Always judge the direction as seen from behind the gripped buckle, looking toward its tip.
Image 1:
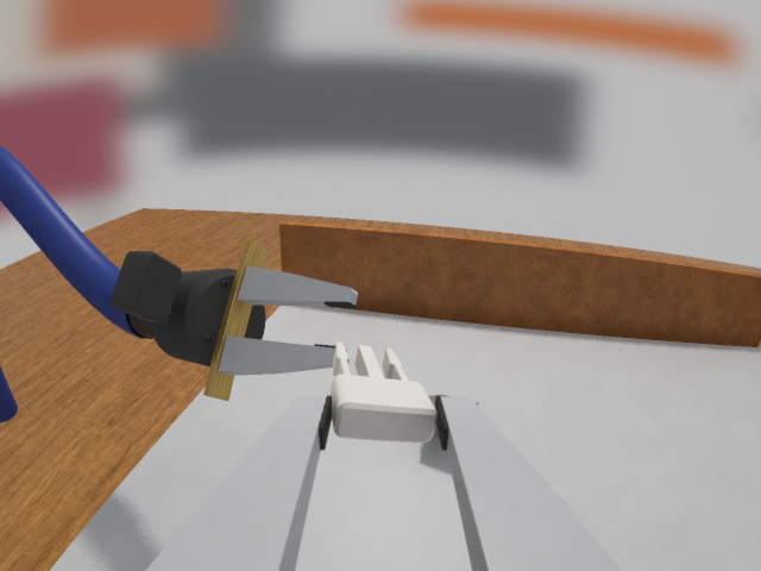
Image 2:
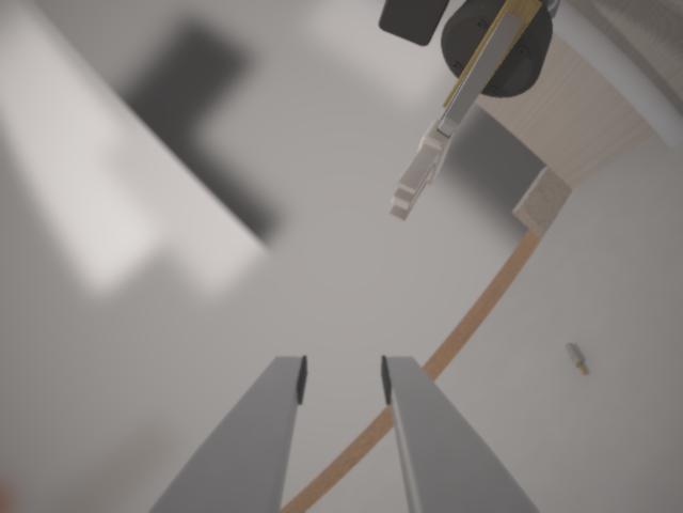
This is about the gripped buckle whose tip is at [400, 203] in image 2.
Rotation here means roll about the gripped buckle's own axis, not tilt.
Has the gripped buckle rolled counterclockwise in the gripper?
No
